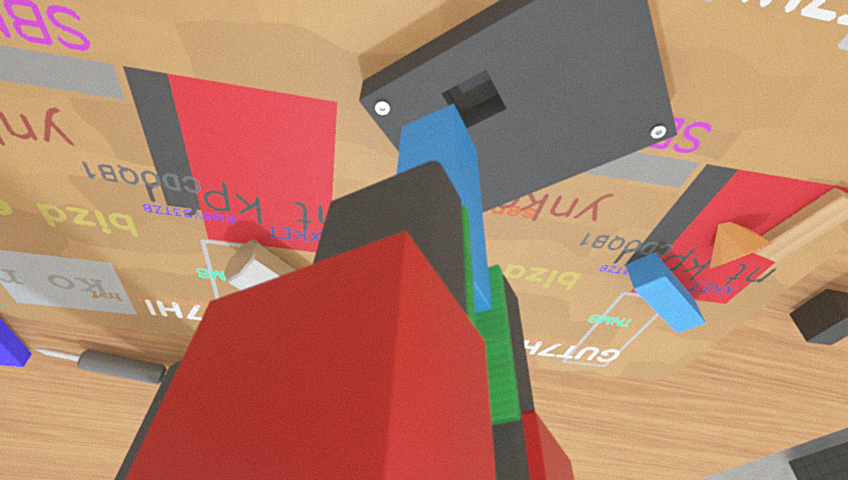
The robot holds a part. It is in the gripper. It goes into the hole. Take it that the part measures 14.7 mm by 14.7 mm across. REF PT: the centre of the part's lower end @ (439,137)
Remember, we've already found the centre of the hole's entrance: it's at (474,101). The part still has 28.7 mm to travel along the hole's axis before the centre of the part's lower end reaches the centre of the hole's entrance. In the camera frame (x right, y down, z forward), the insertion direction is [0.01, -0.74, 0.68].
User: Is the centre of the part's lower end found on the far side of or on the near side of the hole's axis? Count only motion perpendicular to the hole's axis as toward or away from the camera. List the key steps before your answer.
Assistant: Leading end at (439,137), hole at (474,101)
Gap along the axis ≈ 28.7 mm
Pushed straight in, it lands at (438,82)
Its miss has a component of 22.3 px to the near side
Scale that way ≈ 2.91 px/mm
Offset = 22.3 / 2.91 = 7.7 mm
Answer: near side

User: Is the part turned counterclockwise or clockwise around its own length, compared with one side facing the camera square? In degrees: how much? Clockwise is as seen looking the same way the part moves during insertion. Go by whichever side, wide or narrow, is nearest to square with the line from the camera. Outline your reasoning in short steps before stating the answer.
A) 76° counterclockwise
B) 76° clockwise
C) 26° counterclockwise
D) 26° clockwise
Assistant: Across its leading end, its midline runs from (415,148) to (465,126)
Square to the camera, that would run from (412,137) to (467,137)
So it's rolled about 26° counterclockwise
Answer: C

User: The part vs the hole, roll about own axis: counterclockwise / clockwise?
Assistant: clockwise

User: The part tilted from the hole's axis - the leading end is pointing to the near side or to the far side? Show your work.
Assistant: If it were straight, the part would be seen about 35° from end-on
It's seen about 31° from end-on
Its tail end leans 35 - 31 = 4° to the near side, so its leading end points to the far side
Answer: far side

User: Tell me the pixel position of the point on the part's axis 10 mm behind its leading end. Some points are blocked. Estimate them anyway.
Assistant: (439,158)

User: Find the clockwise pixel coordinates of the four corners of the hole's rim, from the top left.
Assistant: (440,93), (486,69), (506,108), (463,129)

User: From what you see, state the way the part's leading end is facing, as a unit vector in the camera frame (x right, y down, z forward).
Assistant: [0.03, -0.69, 0.72]
